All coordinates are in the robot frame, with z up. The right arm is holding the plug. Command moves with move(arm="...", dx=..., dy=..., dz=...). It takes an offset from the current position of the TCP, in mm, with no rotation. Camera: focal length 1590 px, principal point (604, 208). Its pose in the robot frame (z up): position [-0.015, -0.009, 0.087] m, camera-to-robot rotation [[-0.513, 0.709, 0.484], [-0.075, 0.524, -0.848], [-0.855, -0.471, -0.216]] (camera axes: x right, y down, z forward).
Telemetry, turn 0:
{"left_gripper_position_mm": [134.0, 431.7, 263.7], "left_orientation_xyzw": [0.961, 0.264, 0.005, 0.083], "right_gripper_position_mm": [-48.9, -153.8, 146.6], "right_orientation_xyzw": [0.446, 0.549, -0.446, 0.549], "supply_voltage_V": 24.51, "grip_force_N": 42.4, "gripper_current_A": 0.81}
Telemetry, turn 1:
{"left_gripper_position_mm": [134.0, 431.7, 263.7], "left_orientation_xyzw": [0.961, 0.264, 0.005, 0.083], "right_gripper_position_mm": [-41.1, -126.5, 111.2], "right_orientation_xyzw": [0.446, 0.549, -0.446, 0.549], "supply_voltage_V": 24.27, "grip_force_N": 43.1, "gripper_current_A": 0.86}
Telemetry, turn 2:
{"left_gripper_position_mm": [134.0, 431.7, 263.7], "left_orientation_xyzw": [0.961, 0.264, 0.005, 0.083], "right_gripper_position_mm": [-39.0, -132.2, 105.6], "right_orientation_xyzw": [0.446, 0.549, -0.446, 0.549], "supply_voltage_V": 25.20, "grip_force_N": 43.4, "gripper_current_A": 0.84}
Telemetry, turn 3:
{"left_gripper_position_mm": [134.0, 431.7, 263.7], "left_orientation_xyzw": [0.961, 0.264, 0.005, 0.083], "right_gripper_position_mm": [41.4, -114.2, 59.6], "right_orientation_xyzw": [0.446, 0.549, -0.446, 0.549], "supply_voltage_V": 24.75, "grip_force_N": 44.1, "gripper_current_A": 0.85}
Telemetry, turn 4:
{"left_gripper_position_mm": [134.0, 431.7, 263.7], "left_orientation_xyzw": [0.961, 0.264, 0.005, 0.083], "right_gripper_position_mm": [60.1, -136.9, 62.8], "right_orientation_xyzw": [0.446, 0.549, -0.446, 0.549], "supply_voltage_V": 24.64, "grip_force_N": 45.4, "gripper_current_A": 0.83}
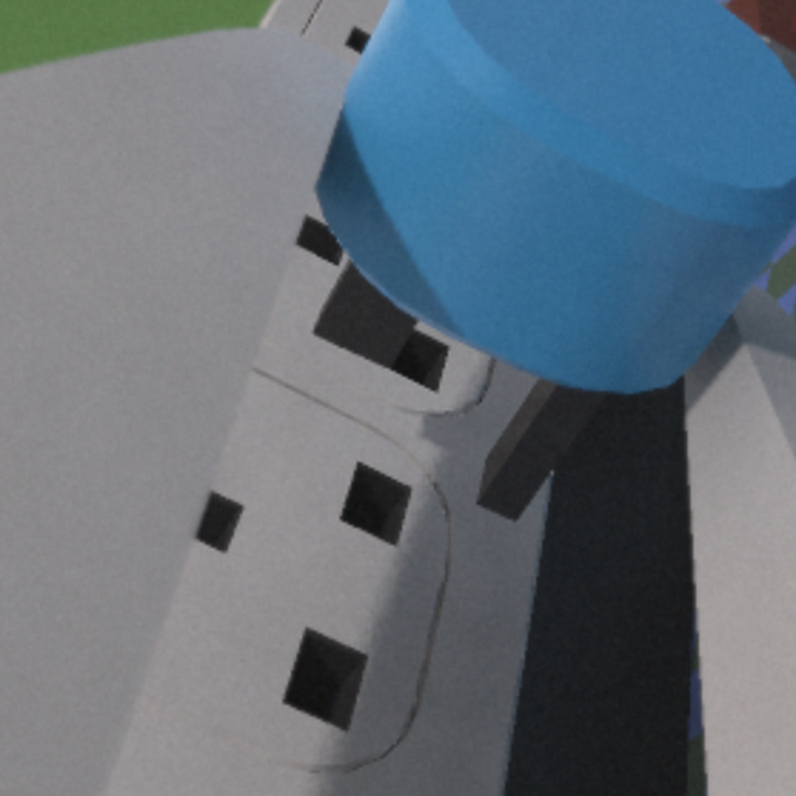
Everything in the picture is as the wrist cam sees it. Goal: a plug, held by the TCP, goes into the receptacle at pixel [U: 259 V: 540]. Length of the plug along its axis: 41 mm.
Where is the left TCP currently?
[134.0, 431.7, 263.7]
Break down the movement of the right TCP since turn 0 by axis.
[109.0, 16.9, -83.8]
